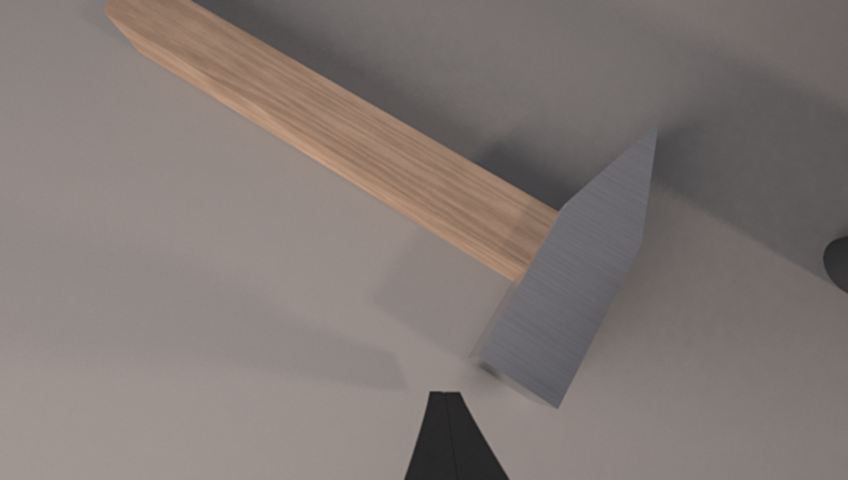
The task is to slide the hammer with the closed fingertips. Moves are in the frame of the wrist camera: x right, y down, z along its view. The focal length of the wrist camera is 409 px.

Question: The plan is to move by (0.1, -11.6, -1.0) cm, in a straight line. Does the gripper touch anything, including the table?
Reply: No.

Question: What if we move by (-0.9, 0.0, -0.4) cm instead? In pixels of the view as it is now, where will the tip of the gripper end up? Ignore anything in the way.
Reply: (418, 409)

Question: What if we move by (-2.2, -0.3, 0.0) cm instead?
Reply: (382, 396)

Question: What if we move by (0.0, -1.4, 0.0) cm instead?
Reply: (444, 367)

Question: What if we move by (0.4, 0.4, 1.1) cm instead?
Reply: (454, 403)

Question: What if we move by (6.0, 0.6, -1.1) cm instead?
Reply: (625, 435)

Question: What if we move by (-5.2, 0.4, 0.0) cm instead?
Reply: (301, 415)
